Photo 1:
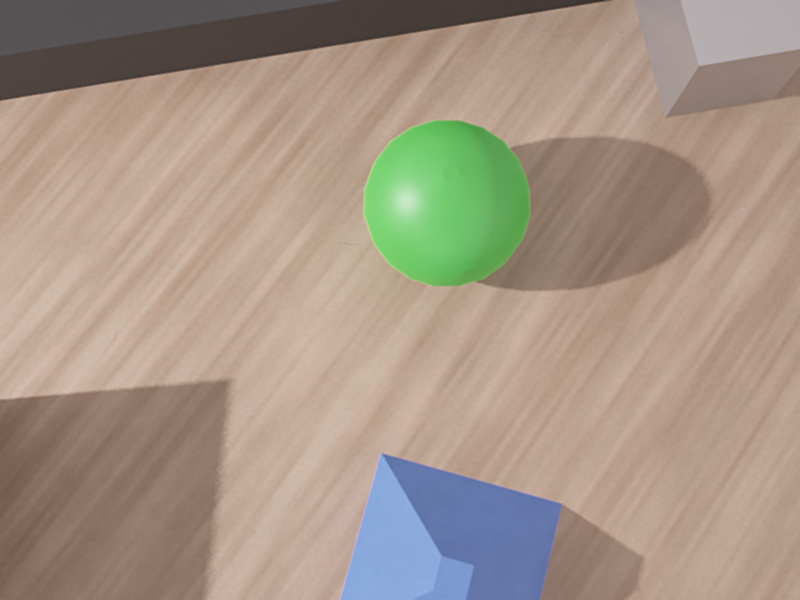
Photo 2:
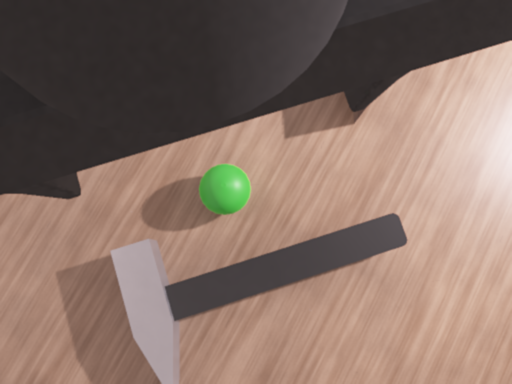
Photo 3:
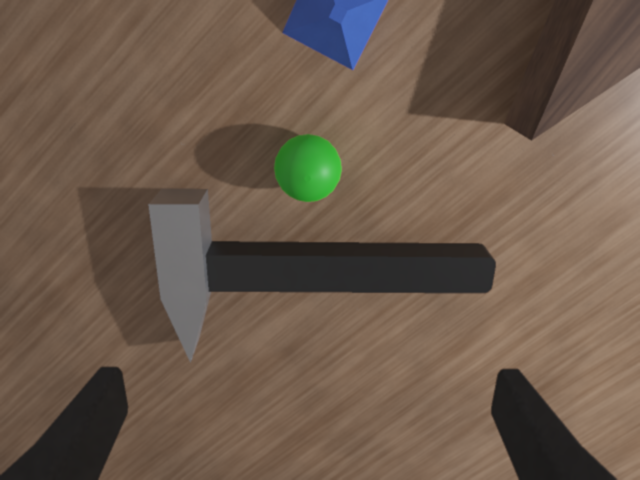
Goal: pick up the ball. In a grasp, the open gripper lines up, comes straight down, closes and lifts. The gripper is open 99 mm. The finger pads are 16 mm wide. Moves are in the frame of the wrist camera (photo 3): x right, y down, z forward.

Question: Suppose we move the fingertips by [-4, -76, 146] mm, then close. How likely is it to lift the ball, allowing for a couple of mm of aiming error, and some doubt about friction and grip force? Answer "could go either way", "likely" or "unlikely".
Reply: unlikely

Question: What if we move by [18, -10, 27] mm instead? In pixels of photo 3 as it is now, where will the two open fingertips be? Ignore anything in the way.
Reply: [213, 335] and [521, 337]

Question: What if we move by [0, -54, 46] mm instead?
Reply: [174, 199] and [450, 202]
